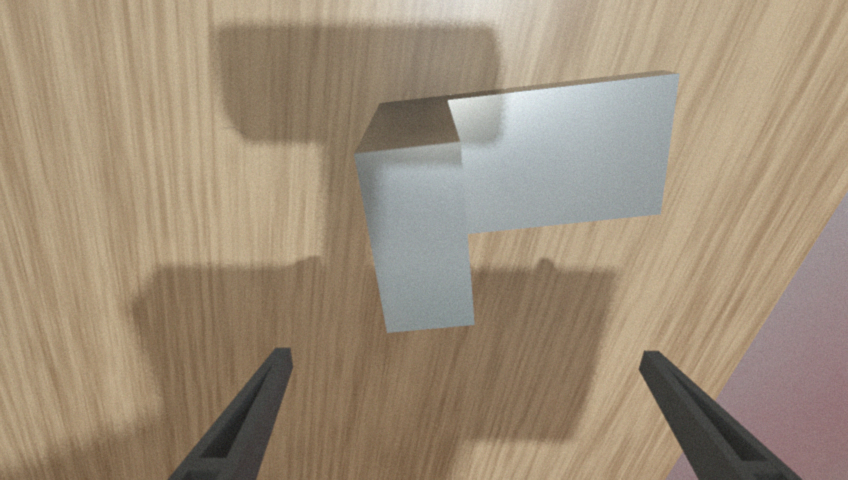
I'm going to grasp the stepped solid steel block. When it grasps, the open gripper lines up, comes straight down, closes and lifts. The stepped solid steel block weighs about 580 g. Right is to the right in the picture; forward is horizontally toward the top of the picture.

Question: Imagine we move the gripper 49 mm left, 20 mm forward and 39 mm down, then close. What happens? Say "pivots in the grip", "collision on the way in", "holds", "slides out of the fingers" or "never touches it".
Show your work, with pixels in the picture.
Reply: Open fingertips: [137, 200] and [412, 203]
Their height above the table: 28 mm
Way in: a finger hits the stepped solid steel block at [423, 264].
Answer: collision on the way in
